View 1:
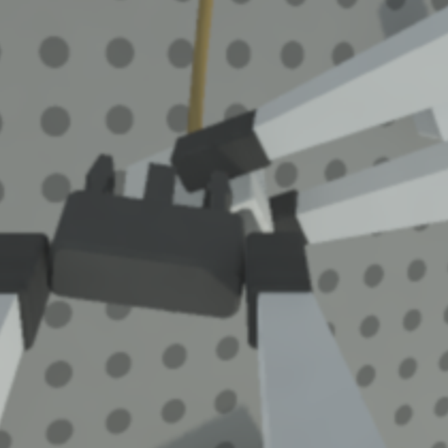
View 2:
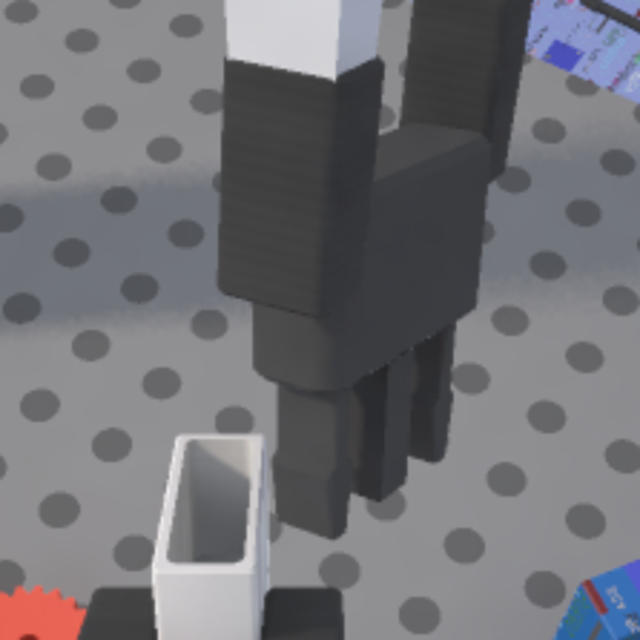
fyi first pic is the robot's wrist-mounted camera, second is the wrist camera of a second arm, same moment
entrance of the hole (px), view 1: (195, 248)
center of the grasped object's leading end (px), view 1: (160, 180)
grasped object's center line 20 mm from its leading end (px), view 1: (153, 233)
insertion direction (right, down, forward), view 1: [-0.06, -0.51, 0.86]
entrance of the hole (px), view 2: (213, 496)
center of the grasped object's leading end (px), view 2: (364, 486)
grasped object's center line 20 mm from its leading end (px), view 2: (372, 314)
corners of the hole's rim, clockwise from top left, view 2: (186, 438), (254, 438), (244, 563), (164, 563)
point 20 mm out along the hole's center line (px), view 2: (203, 330)
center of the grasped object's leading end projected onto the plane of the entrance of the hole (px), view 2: (364, 501)
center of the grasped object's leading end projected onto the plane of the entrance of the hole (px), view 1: (161, 176)
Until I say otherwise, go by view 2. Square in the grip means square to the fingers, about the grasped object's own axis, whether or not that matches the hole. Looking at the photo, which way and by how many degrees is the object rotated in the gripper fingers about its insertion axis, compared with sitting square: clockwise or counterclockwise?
clockwise, 9°
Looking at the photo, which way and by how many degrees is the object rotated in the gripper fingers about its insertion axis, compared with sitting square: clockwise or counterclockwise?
clockwise, 9°
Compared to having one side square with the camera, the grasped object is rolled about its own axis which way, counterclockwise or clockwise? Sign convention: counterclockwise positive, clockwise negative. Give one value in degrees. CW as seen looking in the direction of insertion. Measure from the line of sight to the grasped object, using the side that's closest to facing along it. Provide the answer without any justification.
-31
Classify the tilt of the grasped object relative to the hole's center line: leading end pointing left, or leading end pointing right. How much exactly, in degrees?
1° left
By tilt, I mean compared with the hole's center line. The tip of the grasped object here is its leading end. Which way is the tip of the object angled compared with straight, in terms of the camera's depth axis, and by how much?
Toward the camera, 2°
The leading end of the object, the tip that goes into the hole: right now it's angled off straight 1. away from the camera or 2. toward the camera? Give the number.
2
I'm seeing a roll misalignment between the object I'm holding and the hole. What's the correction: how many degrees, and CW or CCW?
34° CCW
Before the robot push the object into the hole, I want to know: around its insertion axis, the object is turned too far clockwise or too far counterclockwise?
Too far clockwise
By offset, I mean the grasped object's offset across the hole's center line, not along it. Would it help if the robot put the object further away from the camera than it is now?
Yes
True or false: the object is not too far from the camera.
True
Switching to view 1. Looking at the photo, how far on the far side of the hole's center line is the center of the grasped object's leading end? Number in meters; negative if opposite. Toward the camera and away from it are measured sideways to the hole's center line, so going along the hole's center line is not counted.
-0.0158
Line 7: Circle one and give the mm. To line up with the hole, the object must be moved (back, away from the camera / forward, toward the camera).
Back, away from the camera, 15.8 mm
